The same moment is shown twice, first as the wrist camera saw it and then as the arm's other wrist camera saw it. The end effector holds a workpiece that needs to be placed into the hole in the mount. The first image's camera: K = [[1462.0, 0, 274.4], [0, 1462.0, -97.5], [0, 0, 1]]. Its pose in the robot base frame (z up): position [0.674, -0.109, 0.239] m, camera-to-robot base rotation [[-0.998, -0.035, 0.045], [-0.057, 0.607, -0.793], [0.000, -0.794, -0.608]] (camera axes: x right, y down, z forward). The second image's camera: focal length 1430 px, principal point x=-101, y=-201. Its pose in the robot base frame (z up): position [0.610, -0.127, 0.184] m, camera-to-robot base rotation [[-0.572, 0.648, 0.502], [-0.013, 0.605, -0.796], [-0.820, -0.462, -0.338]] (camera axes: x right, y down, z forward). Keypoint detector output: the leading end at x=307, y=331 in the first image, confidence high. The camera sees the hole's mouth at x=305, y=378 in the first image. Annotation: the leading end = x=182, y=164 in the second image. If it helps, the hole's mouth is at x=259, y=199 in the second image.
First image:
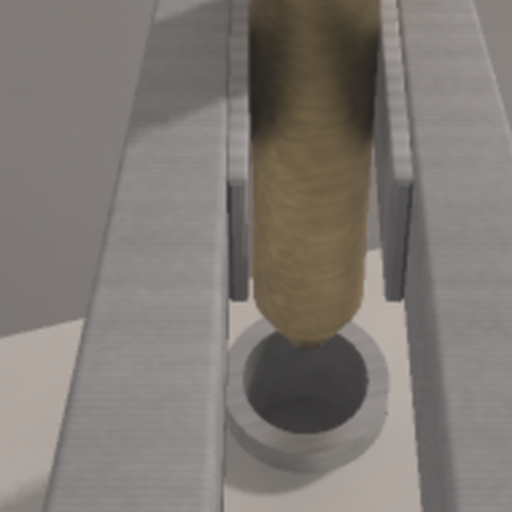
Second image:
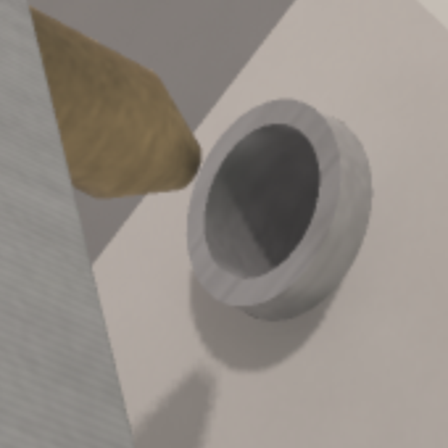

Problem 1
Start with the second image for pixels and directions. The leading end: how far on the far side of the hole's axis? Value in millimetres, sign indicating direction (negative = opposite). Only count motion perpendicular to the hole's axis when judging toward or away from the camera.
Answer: -0.4
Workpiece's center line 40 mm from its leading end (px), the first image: x=313, y=46
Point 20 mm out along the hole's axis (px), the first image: x=308, y=258
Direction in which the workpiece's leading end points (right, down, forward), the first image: [0.00, 0.80, 0.60]
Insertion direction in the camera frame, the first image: [0.00, 0.79, 0.61]
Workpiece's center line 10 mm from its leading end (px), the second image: x=89, y=116
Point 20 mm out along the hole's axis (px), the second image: x=77, y=108
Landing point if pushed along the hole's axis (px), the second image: x=261, y=203
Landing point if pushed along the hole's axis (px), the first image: x=306, y=381
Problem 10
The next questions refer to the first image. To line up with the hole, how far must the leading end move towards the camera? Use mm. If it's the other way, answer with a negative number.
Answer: -0.5
